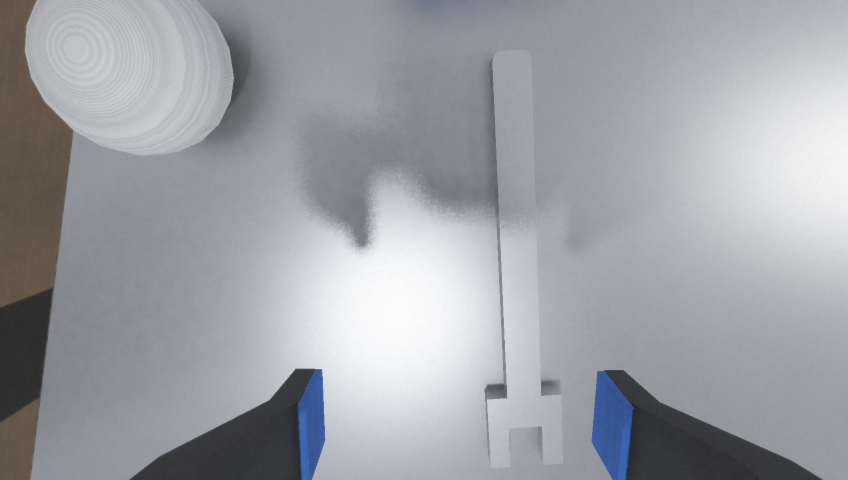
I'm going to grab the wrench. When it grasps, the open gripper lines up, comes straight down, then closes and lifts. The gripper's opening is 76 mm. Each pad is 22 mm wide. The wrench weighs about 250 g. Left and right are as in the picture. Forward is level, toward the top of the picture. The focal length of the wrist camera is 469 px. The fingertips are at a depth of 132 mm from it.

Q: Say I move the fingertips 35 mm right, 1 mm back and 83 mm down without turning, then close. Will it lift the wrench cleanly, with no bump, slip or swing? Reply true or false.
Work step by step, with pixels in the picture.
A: Open fingertips: [439, 308] and [605, 309]
Their height above the table: 6 mm
Way in: clear.
The fingers overlap it by 3 mm from their tips.
Width at the pads: 16 mm
Once gripped, the pads press on it head-on.
Weight: about 250 g
Center of mass: [518, 292], 7 mm horizontally from the middle of where it's gripped
The pads can hold that.
Answer: true
